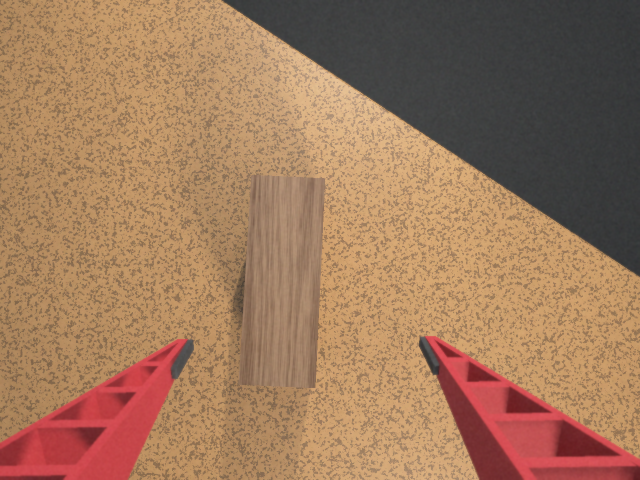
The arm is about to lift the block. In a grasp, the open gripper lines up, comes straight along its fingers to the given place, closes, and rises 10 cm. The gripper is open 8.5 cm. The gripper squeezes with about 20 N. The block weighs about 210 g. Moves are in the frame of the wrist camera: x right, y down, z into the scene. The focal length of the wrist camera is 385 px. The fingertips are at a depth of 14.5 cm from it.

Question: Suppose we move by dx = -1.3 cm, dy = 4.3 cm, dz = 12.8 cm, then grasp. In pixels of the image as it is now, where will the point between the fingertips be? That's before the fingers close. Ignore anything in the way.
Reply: [294, 354]

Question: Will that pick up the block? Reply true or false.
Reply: true
